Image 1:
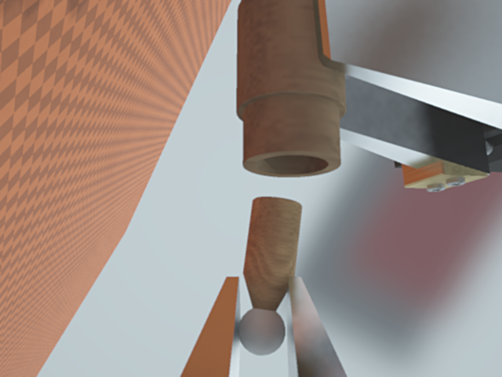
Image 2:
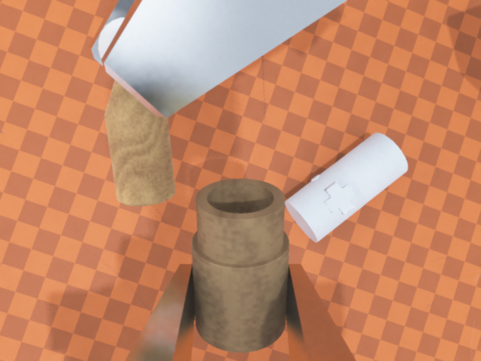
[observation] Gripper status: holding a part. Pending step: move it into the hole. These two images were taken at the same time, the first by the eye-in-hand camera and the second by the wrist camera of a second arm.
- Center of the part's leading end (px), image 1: (277, 201)
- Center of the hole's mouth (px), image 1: (291, 165)
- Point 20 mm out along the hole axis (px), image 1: (292, 260)
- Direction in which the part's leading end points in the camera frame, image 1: [0.13, -0.97, 0.22]
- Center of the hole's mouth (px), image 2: (240, 197)
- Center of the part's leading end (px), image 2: (146, 196)
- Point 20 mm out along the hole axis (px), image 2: (240, 114)
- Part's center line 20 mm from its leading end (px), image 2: (135, 105)
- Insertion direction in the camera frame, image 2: [0.00, 0.91, 0.42]
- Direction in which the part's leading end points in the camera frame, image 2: [0.06, 0.95, 0.32]
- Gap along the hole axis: 3 mm
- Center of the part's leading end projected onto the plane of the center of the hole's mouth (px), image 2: (147, 210)
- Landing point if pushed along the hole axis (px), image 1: (277, 188)

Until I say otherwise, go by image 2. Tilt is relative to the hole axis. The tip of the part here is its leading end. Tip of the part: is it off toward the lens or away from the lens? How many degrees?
Toward the lens, 7°

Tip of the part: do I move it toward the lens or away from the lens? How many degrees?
Away from the lens, 7°

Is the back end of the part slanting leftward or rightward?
It slants leftward.

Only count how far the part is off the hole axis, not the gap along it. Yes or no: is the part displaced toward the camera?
Yes

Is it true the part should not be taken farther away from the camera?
No
